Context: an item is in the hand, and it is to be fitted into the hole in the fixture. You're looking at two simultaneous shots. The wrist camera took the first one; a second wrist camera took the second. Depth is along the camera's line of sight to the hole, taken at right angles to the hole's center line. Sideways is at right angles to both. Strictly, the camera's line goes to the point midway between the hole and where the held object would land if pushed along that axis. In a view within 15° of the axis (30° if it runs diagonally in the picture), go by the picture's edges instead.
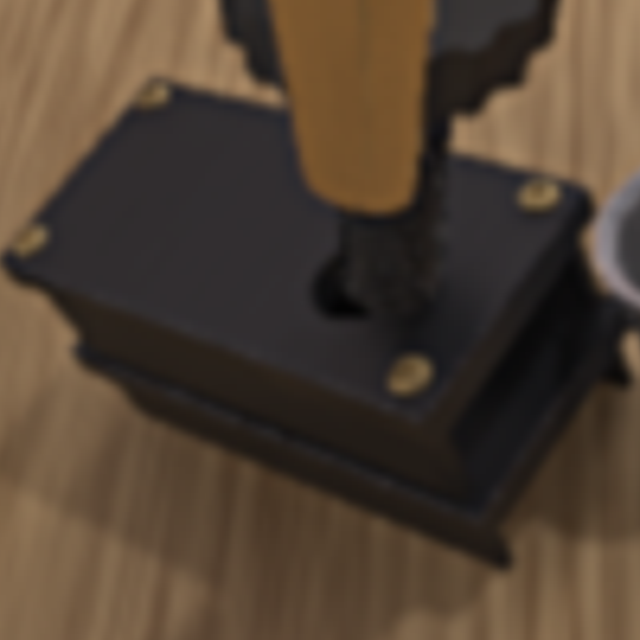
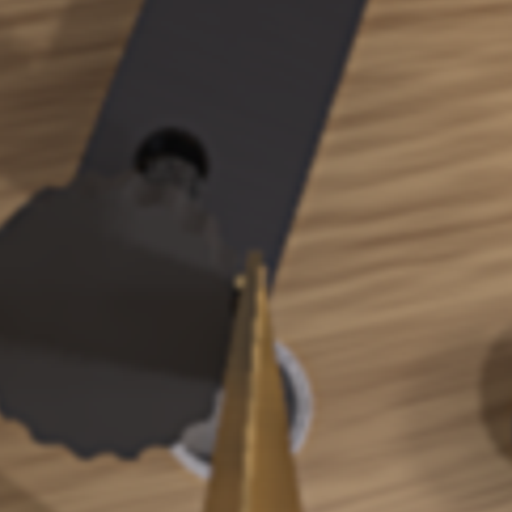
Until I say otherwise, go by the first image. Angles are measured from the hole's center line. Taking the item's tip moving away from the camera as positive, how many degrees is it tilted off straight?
22°
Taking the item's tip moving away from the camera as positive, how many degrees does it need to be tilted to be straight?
-22°
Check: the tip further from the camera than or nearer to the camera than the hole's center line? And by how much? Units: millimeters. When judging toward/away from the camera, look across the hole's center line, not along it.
4.9 mm nearer
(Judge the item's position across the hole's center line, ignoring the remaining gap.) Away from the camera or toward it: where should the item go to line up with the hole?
Away from it
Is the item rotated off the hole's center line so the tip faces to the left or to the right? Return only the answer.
left
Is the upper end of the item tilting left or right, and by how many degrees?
Right, 11 degrees
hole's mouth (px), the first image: (358, 280)
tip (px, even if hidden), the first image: (393, 269)
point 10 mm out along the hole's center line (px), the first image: (335, 238)
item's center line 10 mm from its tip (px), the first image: (392, 239)
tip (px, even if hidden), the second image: (169, 195)
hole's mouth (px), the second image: (171, 164)
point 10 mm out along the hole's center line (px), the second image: (175, 154)
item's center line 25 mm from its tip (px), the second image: (154, 223)
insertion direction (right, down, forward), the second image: [-0.19, 0.13, 0.97]
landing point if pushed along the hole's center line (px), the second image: (168, 197)
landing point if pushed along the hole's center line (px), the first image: (400, 282)
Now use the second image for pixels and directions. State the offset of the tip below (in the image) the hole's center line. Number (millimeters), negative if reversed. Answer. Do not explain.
7.2
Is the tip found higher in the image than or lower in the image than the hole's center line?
lower
